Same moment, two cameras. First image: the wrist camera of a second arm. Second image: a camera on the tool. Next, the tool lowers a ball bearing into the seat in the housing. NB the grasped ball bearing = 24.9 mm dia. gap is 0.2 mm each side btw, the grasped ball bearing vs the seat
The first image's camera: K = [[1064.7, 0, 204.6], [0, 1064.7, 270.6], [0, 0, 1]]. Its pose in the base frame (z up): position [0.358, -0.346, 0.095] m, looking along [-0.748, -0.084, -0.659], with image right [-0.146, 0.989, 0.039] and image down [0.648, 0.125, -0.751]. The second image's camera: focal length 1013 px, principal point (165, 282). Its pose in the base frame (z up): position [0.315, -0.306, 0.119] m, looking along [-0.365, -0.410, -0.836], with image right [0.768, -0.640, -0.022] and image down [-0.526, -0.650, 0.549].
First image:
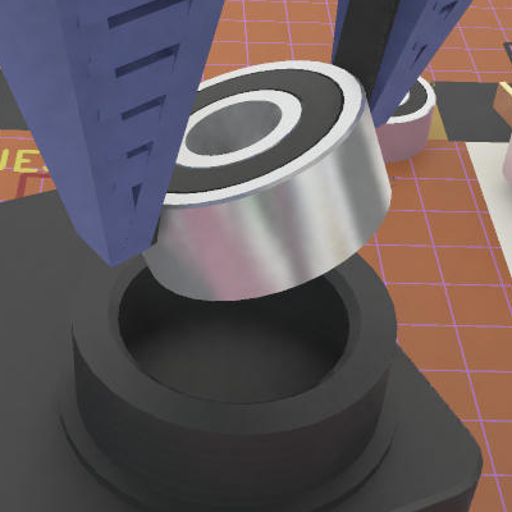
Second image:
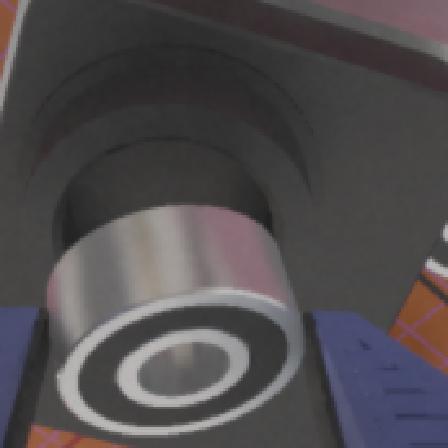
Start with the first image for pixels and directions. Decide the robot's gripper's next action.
Tilt the ball bearing's back end 21 deg right and 4 deg towards the camera, pivoting on its leading end. Move the ball bearing 2.4 mm left and 2.3 mm away from the camera. Then push it straight in.
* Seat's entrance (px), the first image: (234, 308)
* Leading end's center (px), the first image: (265, 218)
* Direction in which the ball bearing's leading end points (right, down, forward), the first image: [0.32, 0.77, 0.55]
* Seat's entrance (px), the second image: (167, 242)
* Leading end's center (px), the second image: (165, 287)
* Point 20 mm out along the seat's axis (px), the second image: (163, 343)
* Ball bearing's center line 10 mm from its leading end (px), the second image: (183, 365)
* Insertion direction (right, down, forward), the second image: [0.02, -0.55, 0.84]
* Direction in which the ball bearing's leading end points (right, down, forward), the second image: [-0.18, -0.77, 0.61]
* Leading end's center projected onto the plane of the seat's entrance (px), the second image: (167, 217)
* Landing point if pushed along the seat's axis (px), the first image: (255, 325)
